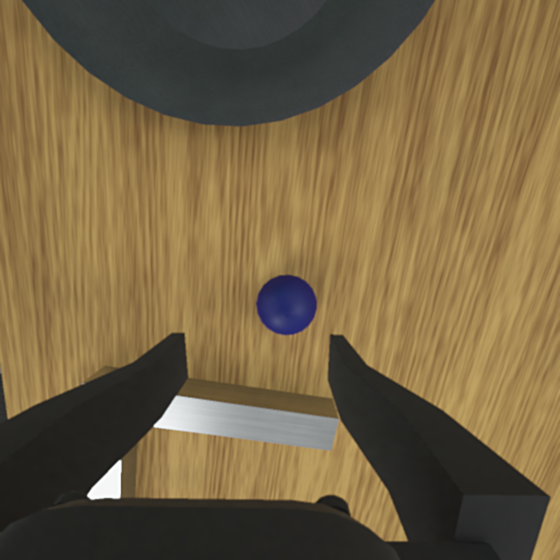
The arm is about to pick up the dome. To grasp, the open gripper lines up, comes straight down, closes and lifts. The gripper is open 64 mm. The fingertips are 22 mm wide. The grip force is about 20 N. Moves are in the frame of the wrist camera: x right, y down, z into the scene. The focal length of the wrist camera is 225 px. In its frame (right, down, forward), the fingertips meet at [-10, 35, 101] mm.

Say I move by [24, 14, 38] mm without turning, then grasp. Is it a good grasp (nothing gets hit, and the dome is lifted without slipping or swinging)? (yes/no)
no
